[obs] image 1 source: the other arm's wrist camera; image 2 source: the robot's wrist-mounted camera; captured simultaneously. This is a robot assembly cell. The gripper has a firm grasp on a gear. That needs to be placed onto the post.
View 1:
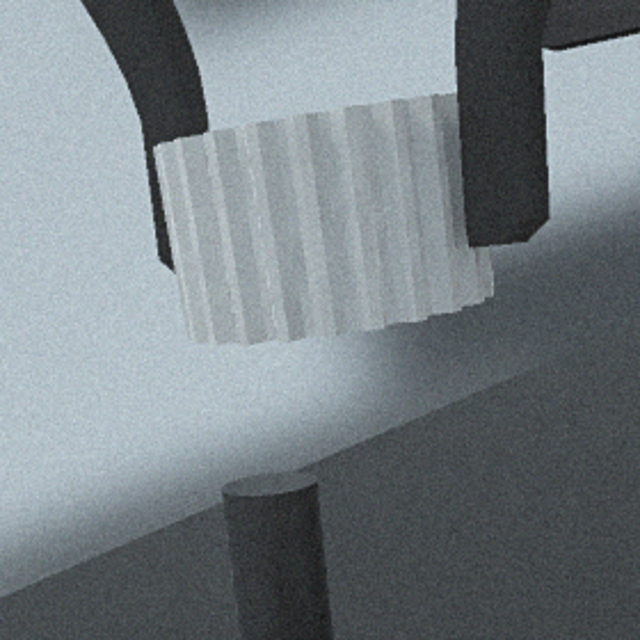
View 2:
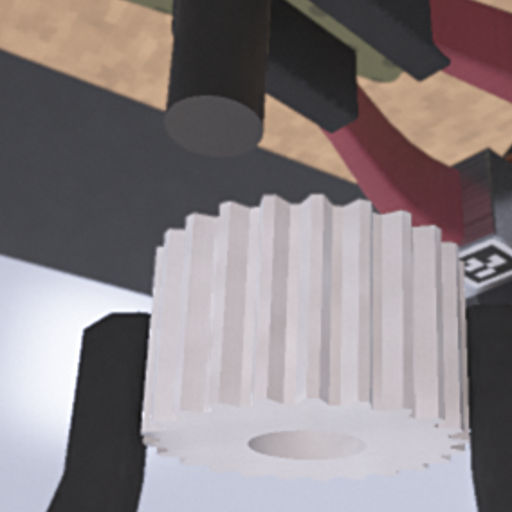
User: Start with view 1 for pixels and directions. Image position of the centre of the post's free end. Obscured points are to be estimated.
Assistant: (269, 483)
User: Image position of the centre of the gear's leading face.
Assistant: (338, 313)
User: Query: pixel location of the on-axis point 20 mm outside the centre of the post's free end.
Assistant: (250, 319)
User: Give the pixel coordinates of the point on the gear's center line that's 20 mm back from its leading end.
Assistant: (312, 124)
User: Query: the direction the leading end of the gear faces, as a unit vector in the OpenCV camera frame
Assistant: [0.16, 0.95, 0.29]
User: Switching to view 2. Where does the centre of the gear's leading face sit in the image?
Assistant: (312, 270)
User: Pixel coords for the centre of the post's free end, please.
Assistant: (214, 127)
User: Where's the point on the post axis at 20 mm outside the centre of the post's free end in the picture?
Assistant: (202, 272)
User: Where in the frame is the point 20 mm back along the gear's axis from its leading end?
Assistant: (307, 442)
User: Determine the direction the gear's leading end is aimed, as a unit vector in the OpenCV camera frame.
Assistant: [0.00, -0.94, 0.33]
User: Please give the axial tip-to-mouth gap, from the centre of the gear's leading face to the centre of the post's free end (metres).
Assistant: 0.020 m
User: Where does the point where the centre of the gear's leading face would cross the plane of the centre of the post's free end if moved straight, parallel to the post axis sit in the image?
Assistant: (316, 124)
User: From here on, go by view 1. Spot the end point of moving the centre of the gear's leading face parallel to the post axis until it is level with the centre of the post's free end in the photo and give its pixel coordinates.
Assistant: (354, 488)
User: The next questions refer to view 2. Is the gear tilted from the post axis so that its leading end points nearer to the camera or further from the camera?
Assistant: nearer
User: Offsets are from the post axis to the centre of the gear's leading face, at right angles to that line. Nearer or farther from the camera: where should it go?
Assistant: farther
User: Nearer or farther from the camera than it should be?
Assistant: nearer
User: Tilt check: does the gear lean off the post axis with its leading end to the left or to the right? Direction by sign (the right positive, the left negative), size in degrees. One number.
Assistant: 0
